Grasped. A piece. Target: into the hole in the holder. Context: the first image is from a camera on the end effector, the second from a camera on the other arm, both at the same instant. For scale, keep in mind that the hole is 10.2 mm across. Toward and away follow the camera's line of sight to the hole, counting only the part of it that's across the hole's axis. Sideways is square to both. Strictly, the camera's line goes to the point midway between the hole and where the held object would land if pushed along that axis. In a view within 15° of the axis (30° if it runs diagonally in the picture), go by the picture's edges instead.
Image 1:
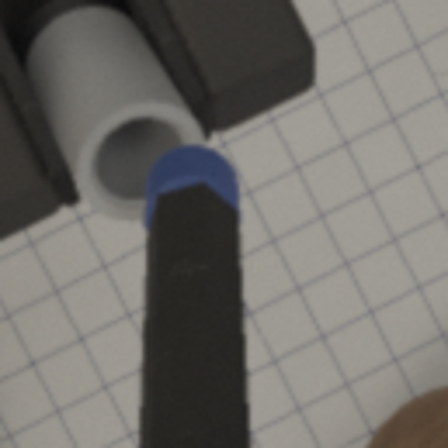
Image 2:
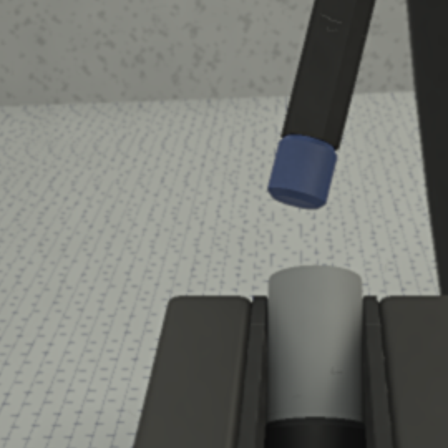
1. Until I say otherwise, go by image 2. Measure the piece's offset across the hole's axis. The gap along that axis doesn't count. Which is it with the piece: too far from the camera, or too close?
Too close to the camera, 3 mm.
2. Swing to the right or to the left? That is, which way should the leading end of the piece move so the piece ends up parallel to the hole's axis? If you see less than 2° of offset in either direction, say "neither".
right
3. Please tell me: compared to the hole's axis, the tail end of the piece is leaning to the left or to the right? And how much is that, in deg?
right, 14°
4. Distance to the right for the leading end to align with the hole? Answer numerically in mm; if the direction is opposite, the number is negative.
3
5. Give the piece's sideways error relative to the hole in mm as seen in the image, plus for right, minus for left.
-3 mm
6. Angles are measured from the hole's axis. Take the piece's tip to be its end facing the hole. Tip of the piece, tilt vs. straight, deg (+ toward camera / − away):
-13°
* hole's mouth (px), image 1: (142, 163)
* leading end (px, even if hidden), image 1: (192, 184)
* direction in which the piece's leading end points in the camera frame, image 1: [0.01, -0.60, 0.80]
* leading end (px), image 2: (295, 202)
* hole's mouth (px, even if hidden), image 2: (315, 281)
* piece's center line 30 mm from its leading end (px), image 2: (340, 20)
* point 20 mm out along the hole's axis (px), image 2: (315, 164)
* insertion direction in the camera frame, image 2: [0.00, 0.96, -0.27]
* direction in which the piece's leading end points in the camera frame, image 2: [-0.24, 0.97, -0.04]
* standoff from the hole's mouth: 12 mm
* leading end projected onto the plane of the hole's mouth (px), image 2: (294, 274)
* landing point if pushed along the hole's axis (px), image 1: (159, 128)
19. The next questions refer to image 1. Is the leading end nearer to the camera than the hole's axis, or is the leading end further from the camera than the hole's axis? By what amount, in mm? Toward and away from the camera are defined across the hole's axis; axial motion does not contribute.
nearer, 3 mm
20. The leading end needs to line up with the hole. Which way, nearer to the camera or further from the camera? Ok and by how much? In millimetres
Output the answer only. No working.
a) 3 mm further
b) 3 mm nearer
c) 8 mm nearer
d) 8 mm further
a
